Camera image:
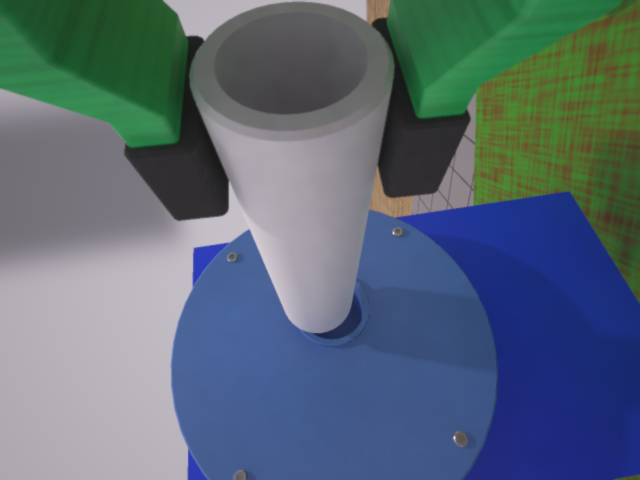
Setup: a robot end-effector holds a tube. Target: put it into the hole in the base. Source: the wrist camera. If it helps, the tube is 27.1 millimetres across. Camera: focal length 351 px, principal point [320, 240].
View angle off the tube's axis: 18°
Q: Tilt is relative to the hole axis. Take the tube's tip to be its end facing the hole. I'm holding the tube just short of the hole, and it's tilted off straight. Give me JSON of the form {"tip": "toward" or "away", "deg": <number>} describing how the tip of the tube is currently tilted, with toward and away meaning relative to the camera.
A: {"tip": "away", "deg": 2}
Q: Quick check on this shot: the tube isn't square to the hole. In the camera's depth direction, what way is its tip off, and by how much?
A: Away from the camera, 2°
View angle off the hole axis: 18°
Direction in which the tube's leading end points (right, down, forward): [0.03, 0.45, 0.89]
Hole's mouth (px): [331, 306]
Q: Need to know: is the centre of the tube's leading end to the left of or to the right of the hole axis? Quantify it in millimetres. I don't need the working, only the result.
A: Left, 5 mm
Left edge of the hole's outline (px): [298, 308]
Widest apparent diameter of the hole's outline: 65 px
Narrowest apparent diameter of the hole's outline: 63 px
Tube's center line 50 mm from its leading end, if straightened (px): [309, 235]
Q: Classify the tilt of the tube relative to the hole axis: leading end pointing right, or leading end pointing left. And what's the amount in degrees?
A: 0°
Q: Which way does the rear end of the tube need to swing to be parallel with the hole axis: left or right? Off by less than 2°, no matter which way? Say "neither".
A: neither
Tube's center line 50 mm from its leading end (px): [311, 241]
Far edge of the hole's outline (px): [328, 276]
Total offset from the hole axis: 5 mm
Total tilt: 2°
